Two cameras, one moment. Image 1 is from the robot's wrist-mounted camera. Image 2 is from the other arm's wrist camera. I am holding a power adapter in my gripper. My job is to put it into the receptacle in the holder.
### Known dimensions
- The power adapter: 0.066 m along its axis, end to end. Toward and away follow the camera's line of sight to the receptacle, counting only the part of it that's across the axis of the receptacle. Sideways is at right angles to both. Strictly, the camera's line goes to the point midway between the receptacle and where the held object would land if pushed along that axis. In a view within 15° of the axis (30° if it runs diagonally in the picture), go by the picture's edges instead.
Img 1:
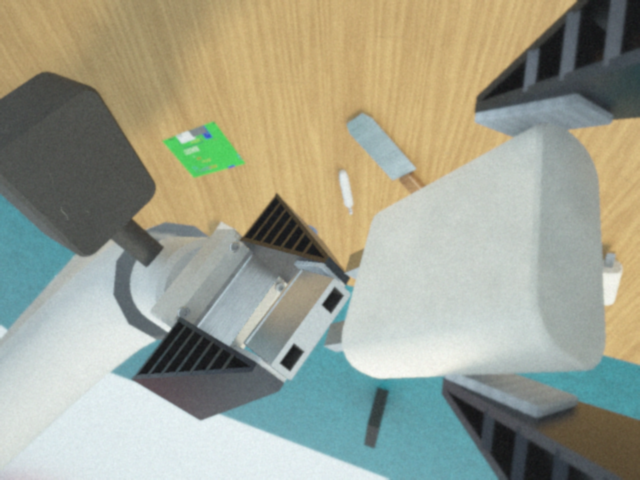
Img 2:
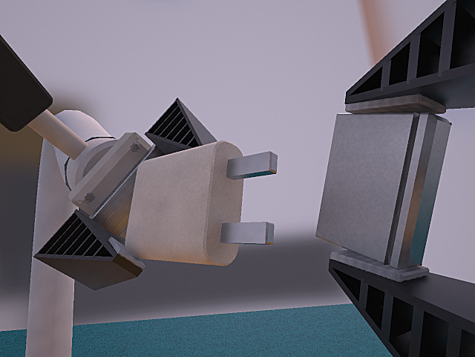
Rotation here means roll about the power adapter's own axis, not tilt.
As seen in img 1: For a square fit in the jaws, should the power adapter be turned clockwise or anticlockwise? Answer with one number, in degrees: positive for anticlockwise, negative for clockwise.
24
